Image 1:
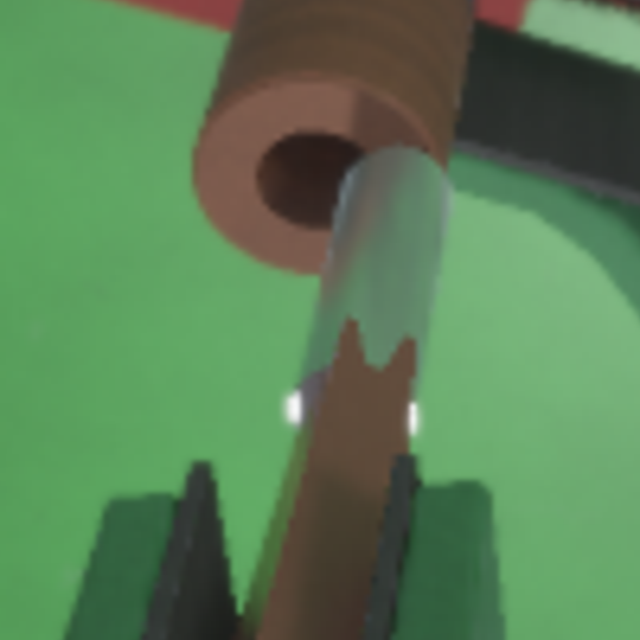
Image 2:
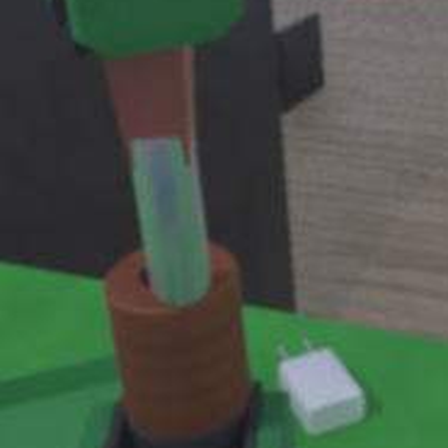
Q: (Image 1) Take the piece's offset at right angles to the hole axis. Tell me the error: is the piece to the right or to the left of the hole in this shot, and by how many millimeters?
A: To the right, 4 millimeters
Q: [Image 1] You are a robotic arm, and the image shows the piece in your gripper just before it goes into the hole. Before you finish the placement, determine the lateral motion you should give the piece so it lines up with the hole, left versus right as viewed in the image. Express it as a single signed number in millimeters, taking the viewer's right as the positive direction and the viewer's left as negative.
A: -4 mm
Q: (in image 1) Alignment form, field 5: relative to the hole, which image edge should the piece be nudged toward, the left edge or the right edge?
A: Left edge
